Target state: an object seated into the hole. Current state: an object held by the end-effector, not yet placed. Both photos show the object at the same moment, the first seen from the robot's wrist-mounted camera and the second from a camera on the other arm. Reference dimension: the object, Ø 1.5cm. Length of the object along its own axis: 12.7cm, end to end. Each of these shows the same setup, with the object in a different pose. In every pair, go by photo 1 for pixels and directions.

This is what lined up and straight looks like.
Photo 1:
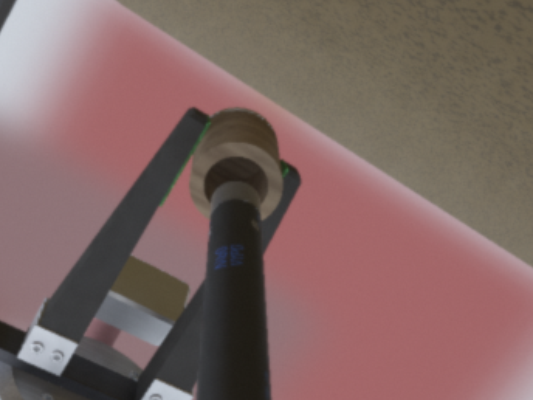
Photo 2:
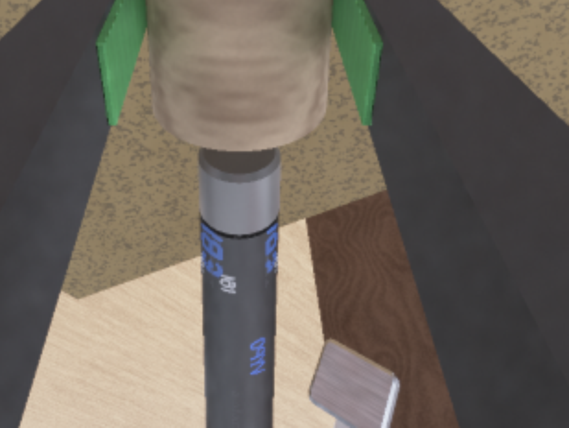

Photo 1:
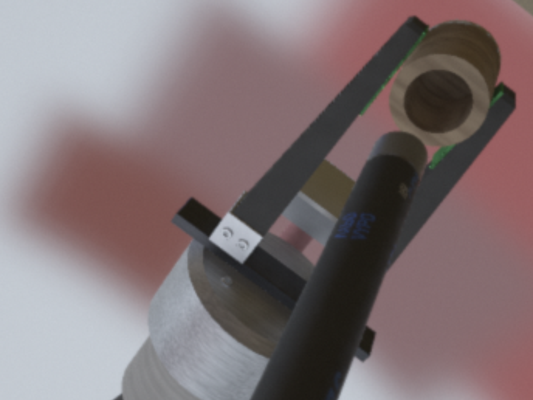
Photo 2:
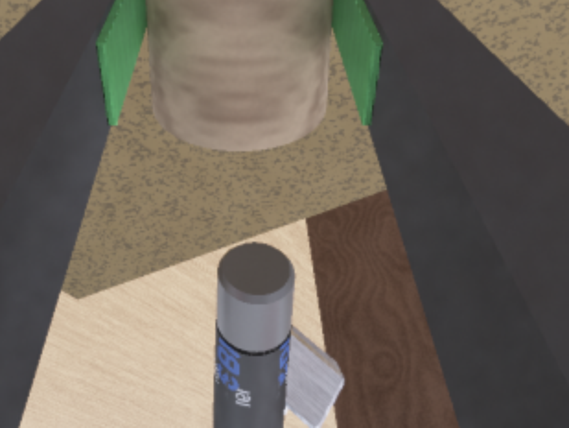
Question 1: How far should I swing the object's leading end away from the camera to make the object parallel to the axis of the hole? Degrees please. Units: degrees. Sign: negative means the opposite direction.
4

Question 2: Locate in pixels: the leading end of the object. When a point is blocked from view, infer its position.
(400, 153)

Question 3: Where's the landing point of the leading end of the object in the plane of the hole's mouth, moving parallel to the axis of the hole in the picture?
(426, 99)

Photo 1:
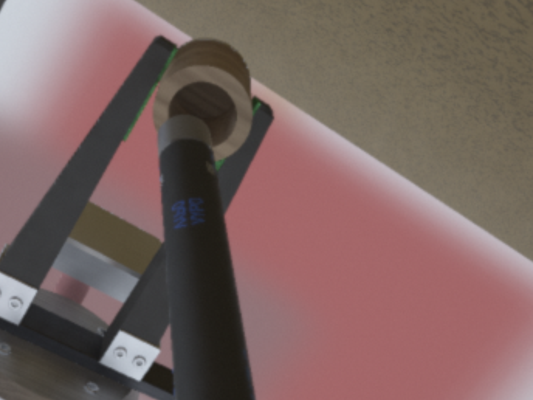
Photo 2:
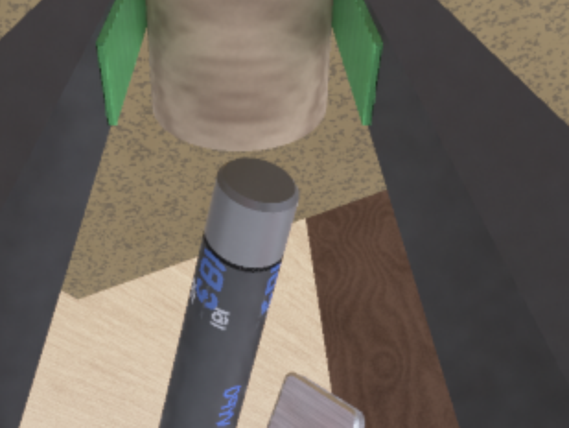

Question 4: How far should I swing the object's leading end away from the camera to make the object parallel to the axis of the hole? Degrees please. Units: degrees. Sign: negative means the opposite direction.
10

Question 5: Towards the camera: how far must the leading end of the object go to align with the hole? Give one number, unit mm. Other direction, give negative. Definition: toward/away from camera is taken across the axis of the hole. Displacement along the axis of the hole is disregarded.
1.4

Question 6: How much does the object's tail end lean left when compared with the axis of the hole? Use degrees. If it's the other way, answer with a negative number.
-9

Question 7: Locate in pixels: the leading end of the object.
(183, 136)

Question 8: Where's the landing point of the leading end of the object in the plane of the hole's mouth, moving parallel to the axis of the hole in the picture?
(187, 118)
